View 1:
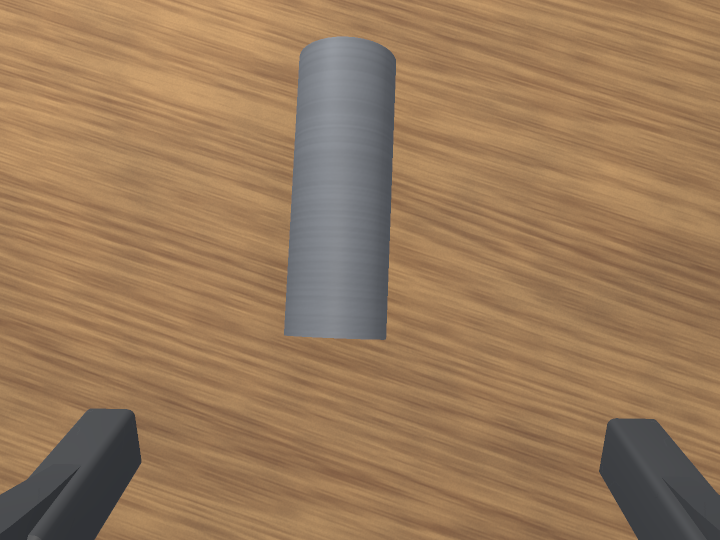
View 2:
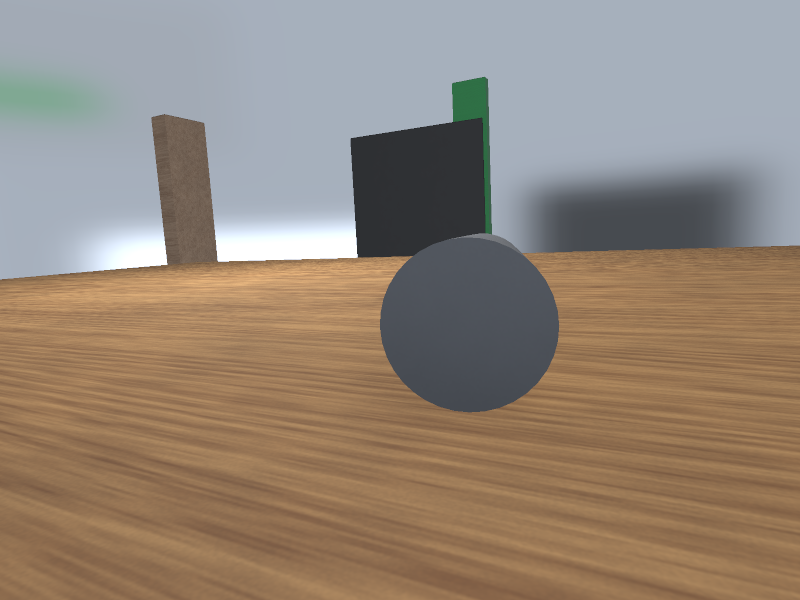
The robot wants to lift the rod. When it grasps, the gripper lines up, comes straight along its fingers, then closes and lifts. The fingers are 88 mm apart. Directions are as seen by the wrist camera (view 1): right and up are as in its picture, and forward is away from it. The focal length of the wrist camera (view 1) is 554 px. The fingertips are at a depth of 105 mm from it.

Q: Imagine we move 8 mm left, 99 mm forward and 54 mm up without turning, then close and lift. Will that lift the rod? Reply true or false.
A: false

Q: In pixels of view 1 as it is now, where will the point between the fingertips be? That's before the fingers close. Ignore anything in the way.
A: (343, 210)

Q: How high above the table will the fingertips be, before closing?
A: 43 mm
